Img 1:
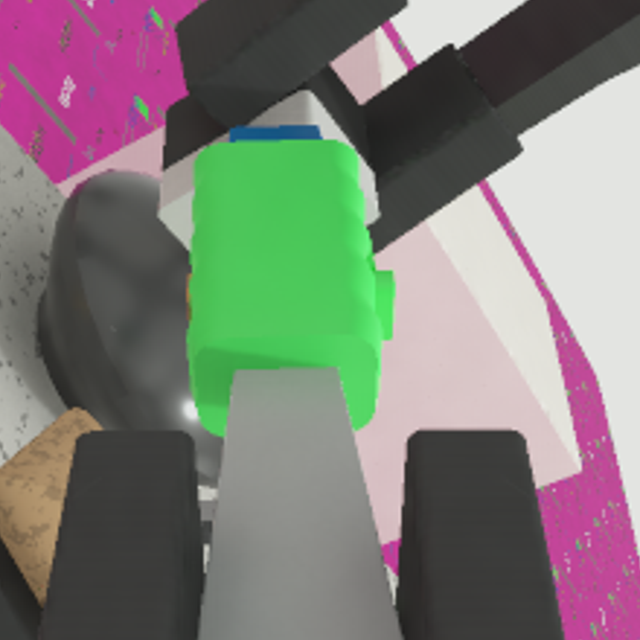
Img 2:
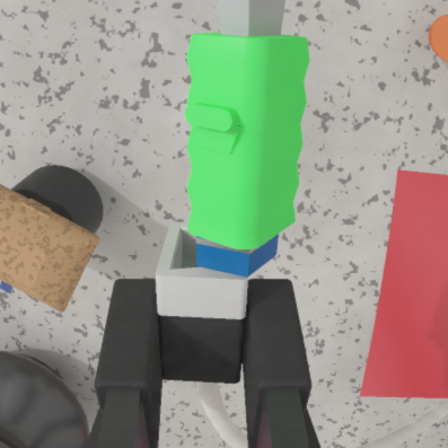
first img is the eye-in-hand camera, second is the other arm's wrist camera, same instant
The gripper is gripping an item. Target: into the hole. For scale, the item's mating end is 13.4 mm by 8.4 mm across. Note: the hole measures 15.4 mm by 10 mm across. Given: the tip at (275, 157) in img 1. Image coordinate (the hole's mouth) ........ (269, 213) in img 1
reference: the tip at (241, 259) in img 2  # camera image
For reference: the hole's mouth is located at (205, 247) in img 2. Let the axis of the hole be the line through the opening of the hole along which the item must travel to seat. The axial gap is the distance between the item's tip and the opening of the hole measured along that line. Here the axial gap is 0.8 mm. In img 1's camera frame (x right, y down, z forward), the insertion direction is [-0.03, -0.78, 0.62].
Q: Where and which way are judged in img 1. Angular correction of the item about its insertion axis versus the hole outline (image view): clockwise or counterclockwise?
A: counterclockwise
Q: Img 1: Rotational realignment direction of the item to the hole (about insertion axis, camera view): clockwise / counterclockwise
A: counterclockwise
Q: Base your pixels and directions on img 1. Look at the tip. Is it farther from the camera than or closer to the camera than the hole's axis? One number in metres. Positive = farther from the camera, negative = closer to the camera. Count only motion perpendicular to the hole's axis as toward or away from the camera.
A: -0.0079
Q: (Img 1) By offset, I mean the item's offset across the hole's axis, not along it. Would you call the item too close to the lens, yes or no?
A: Yes
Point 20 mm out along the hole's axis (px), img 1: (273, 329)
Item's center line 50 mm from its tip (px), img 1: (292, 507)
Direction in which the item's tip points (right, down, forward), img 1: [-0.03, -0.78, 0.62]
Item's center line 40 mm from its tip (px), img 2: (252, 9)
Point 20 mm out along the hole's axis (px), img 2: (206, 137)
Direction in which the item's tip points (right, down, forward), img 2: [-0.01, 0.78, 0.62]
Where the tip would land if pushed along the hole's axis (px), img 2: (240, 263)
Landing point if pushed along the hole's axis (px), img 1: (275, 153)
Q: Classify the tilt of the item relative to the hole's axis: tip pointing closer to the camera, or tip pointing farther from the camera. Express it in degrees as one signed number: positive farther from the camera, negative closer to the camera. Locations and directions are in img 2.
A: 0
